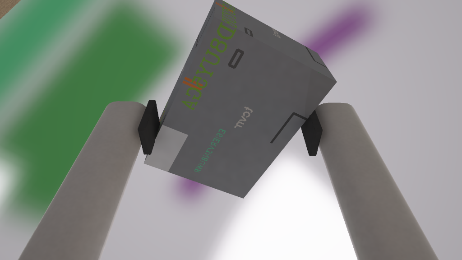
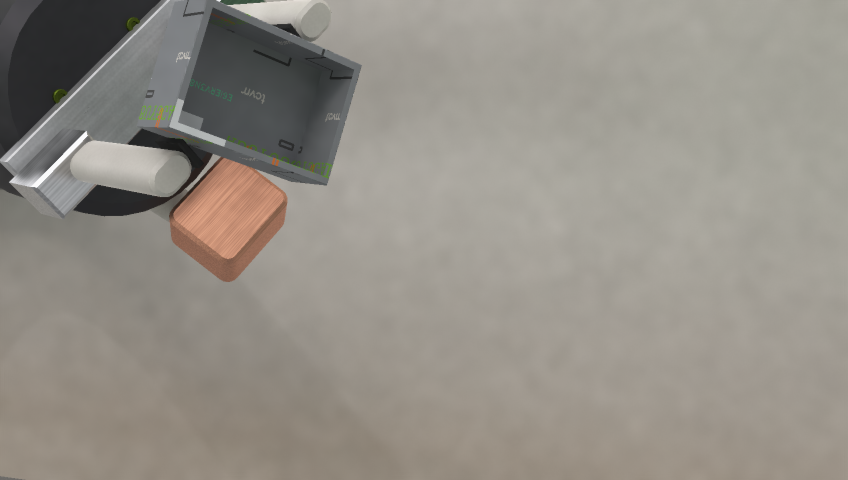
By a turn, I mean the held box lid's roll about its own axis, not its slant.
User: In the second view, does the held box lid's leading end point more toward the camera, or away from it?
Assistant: toward

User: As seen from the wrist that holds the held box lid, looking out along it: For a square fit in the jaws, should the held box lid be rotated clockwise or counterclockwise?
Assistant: counterclockwise

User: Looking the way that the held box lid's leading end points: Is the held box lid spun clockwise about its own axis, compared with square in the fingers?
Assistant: yes
